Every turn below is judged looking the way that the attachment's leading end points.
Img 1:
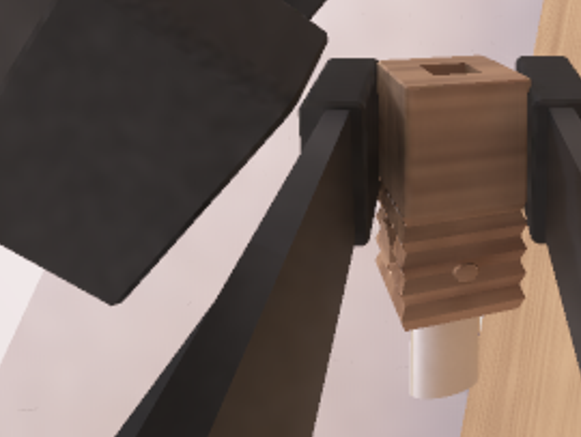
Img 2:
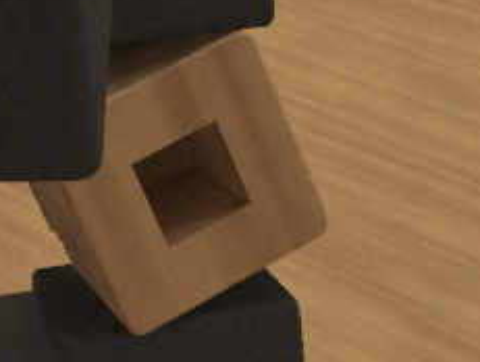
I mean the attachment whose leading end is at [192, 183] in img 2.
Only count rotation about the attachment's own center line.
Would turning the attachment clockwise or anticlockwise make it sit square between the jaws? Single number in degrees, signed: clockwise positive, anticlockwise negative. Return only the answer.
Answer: -19
